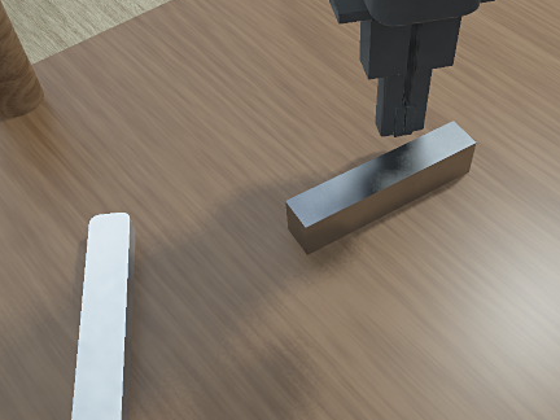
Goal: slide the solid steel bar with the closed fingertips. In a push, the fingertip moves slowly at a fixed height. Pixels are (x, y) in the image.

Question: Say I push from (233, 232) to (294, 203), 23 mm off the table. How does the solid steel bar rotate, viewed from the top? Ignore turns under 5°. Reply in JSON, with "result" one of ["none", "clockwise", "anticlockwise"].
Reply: {"result": "none"}
